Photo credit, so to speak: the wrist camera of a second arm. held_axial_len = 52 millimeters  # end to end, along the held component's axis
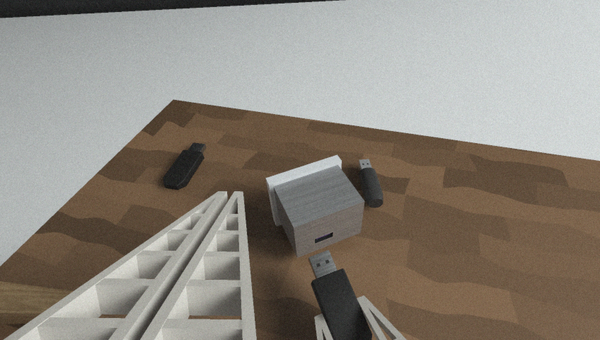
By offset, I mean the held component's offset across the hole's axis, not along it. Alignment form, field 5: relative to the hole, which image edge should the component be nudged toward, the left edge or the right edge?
Right edge

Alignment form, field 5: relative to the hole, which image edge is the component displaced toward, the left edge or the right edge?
Left edge

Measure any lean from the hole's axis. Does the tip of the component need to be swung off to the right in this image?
No.

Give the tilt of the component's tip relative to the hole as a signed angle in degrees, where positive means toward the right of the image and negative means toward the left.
+6°

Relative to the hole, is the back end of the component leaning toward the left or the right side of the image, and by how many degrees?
Toward the left side, 6 degrees

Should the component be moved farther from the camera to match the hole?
Yes

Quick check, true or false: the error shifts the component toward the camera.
True

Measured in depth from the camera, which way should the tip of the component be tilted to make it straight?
Away from the camera
